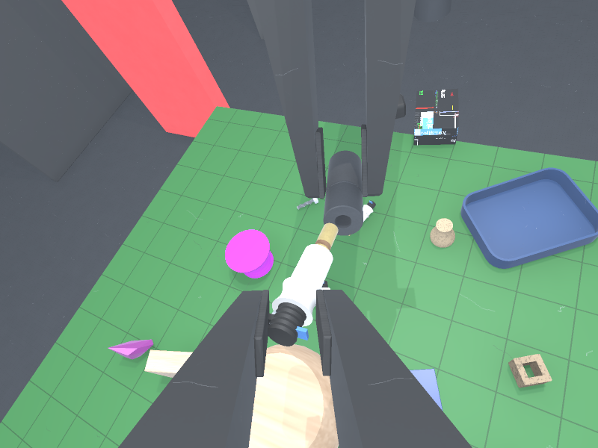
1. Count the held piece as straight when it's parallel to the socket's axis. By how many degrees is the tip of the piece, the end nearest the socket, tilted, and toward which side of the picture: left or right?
14.3° to the right

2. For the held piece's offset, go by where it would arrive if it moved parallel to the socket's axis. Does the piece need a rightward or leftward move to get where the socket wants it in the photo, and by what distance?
Rightward, 5.0 mm

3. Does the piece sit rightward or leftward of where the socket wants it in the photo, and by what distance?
Leftward, 5.0 mm

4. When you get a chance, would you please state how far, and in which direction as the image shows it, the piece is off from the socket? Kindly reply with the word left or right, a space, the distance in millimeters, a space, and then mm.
left 5.0 mm
